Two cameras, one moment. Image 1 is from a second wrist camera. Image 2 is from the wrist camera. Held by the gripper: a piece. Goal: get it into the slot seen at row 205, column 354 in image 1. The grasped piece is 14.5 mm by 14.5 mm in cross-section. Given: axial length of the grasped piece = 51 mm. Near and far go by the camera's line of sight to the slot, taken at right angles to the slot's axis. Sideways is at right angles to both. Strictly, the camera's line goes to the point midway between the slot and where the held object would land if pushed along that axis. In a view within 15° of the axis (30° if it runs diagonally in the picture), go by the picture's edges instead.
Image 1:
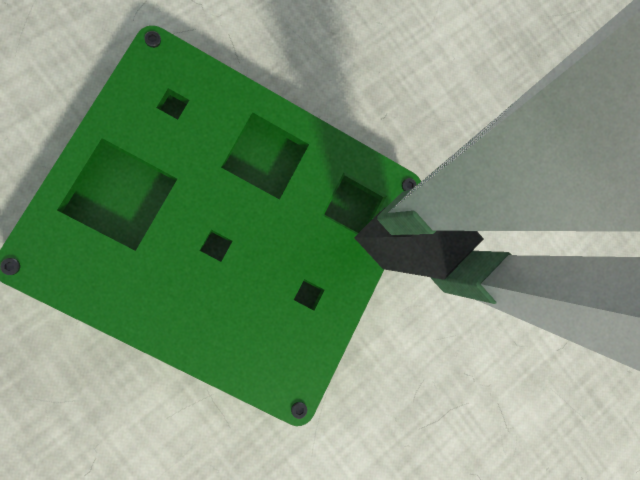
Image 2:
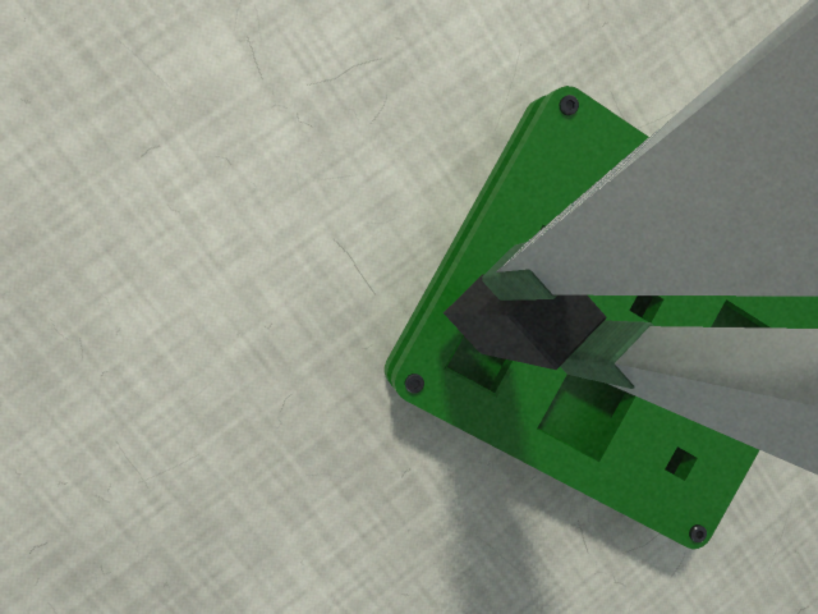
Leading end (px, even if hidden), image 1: [382, 238]
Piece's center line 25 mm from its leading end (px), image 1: [409, 238]
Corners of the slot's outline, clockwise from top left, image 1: [345, 174], [384, 196], [364, 236], [324, 214]
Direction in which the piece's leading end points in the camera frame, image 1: [-0.19, 0.00, 0.98]
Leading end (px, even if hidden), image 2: [480, 313]
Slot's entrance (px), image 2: [485, 355]
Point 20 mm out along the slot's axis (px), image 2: [509, 369]
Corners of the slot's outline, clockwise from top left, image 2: [475, 316], [523, 343], [495, 393], [447, 367]
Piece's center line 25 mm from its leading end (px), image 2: [513, 315]
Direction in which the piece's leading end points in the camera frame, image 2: [-0.19, 0.00, 0.98]
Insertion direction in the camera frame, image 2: [-0.19, -0.11, 0.98]
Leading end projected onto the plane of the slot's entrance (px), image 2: [467, 308]
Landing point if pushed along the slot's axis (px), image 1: [371, 242]
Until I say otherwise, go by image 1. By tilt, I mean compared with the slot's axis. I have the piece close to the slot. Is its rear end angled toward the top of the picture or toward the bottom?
Bottom
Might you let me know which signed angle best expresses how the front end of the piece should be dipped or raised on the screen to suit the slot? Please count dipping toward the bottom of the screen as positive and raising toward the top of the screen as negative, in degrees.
+5°
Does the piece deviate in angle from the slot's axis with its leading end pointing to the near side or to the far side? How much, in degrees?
3 degrees to the far side
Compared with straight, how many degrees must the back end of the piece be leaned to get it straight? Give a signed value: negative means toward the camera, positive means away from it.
+3°
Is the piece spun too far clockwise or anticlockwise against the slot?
clockwise
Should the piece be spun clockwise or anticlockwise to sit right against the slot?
anticlockwise
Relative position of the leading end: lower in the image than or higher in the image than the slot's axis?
Lower
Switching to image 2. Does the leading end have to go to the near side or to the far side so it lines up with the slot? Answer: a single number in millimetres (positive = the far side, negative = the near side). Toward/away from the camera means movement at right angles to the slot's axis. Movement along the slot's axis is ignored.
11.1
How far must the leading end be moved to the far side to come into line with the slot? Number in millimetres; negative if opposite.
11.1
